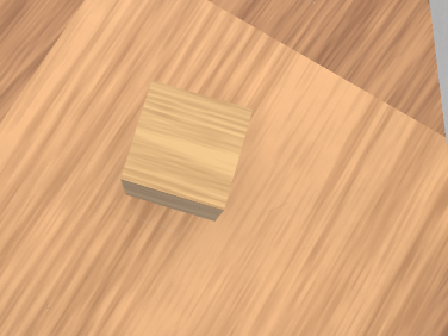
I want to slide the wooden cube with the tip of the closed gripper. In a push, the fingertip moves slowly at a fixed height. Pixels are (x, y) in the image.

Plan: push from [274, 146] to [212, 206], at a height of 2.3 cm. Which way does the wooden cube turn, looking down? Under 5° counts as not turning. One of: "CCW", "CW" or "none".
CW
